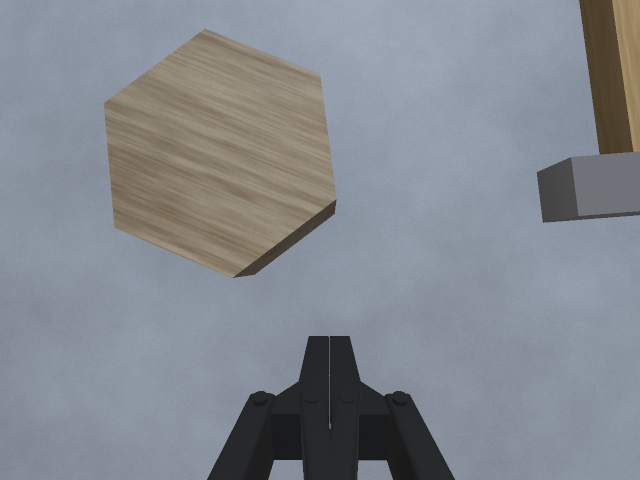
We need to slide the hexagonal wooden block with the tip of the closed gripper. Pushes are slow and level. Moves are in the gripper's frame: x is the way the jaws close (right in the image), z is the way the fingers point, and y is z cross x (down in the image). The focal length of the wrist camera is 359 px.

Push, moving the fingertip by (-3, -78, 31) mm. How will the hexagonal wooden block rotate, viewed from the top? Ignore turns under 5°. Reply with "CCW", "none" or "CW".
CCW
